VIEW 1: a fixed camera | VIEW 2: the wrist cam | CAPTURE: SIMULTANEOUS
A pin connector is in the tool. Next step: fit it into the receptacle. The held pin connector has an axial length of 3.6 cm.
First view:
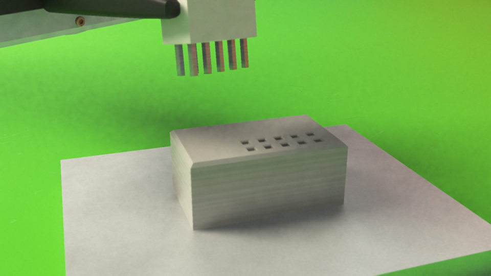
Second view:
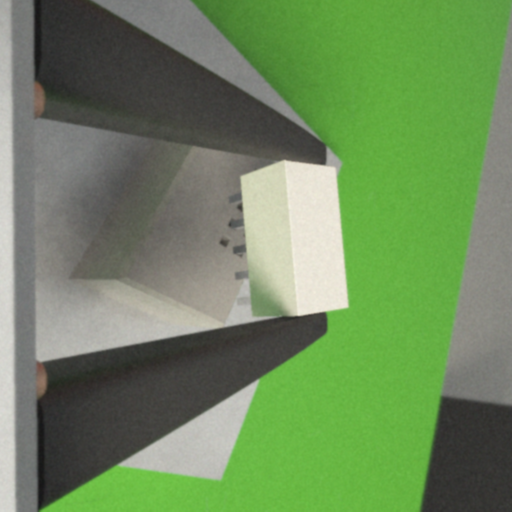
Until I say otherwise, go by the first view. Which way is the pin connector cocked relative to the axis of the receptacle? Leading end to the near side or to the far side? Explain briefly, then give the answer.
If it were straight, the pin connector would be seen about 75° from end-on
It's seen about 85° from end-on
Its tail end leans 85 - 75 = 10° to the far side, so its leading end points to the near side
Answer: near side
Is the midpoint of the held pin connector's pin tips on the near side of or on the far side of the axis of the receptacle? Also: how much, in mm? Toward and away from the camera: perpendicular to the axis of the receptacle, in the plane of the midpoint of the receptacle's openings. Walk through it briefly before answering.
The first view: leading end at (214, 71), receptacle at (282, 141)
The second view: leading end at (248, 250), receptacle at (249, 211)
Let g be the gap along the axis, d the offset away from the first view's camera, and s the offset to the right in the first view
s ≈ -30.3 mm
In the first view it looks 29.8 mm out along the axis: 0.93 g + 0.38 d + 0.03 s = 29.8
In the second view it looks 12.2 mm across the axis (down is positive): -0.83 d - 0.56 s = 12.2
Solving: g = 30.7 mm, d = 5.7 mm
Answer: far side, 5.7 mm
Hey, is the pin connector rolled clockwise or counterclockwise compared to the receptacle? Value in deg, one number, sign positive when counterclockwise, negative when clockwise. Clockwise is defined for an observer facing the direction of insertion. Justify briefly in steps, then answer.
Across its leading end, its midline runs from (185, 76) to (240, 67)
Matched to the receptacle, that would run from (176, 75) to (251, 68)
So it's rolled about 30° counterclockwise
Answer: +30
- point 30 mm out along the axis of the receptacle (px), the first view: (283, 76)
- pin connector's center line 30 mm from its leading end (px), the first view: (208, 1)
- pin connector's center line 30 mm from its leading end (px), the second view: (305, 239)
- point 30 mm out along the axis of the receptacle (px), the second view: (305, 206)
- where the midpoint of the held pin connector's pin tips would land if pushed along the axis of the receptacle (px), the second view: (188, 252)
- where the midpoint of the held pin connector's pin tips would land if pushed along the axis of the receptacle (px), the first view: (215, 136)
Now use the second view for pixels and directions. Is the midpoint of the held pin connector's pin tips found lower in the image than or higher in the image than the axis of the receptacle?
lower
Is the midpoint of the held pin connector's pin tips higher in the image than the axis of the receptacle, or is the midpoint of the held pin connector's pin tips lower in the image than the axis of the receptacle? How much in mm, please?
lower, 13.6 mm
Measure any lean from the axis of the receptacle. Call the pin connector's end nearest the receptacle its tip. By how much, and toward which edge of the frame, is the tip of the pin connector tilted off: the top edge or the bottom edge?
5° toward the bottom edge
